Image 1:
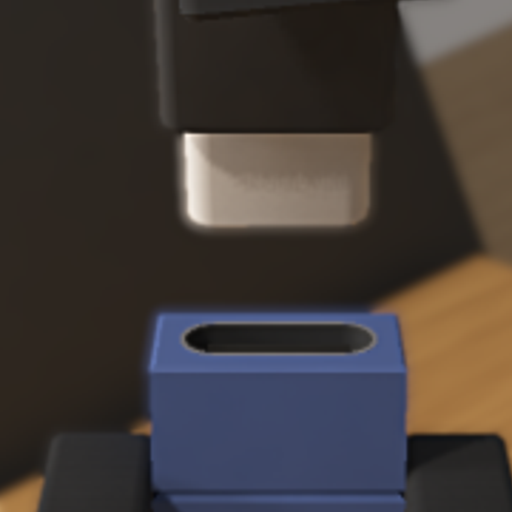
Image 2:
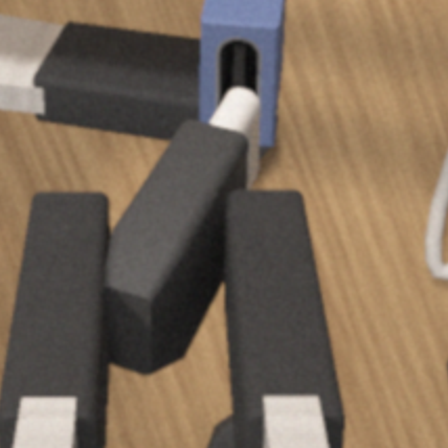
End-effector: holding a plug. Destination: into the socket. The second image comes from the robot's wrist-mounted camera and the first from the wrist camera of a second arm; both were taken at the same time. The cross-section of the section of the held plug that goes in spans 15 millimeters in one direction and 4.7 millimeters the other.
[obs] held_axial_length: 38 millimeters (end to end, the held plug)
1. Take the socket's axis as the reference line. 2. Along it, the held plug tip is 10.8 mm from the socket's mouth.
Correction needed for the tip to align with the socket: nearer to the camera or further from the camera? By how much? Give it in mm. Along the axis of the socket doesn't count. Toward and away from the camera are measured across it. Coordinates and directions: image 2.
further, 0.2 mm
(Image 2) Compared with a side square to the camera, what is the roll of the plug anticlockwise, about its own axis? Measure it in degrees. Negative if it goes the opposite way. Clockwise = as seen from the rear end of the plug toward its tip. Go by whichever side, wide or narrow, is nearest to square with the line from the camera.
22
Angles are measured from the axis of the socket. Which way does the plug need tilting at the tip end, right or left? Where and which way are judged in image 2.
Left
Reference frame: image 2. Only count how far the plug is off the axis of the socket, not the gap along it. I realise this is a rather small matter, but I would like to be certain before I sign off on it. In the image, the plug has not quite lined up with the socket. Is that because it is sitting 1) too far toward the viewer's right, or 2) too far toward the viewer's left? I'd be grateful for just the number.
1
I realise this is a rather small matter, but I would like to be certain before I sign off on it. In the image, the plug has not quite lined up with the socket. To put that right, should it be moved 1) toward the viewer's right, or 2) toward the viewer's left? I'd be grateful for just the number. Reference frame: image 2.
2
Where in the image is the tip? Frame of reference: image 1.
(278, 211)
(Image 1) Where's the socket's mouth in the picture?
(278, 338)
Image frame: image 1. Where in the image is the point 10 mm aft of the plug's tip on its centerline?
(277, 109)
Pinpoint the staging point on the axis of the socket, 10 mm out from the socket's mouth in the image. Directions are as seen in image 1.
(278, 228)
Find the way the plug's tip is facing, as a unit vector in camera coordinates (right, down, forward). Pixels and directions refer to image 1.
[0.01, 0.84, 0.55]
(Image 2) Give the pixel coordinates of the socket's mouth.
(238, 86)
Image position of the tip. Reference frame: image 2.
(242, 134)
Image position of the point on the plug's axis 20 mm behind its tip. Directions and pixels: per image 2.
(187, 228)
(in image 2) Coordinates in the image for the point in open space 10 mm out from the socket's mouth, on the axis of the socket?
(231, 129)
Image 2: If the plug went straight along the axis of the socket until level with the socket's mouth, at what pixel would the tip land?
(249, 87)
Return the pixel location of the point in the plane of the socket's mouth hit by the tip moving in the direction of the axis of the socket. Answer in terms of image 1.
(278, 330)
